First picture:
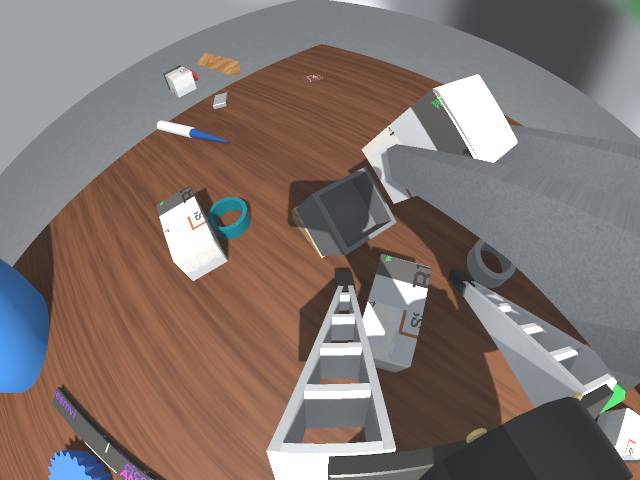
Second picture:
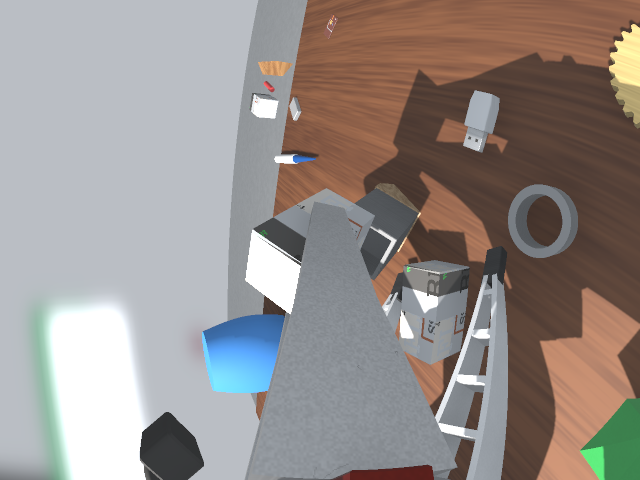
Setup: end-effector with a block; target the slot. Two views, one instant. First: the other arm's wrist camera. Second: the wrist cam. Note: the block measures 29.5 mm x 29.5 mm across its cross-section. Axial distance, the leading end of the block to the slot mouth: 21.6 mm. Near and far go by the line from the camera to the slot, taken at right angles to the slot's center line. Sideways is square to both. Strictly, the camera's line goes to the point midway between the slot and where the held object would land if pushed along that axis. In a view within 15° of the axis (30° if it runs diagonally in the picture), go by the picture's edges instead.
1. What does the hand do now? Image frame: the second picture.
Shift the block 17 mm down in the image and 17 mm away from the camera. Then push it straight in.
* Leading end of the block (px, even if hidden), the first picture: [398, 164]
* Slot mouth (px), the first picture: [357, 208]
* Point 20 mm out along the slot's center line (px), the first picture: [373, 201]
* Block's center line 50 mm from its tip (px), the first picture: [468, 124]
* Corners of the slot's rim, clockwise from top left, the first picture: [318, 196], [365, 171], [391, 220], [347, 248]
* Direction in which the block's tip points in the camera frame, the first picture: [-0.26, 0.06, 0.96]
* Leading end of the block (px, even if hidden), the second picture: [342, 223]
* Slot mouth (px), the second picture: [360, 246]
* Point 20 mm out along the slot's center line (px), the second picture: [345, 260]
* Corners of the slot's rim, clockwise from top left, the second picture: [348, 214], [391, 241], [371, 276], [333, 250]
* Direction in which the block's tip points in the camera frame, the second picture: [0.54, -0.41, 0.73]
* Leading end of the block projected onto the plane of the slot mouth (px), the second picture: [360, 210]
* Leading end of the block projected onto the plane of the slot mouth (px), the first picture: [379, 176]
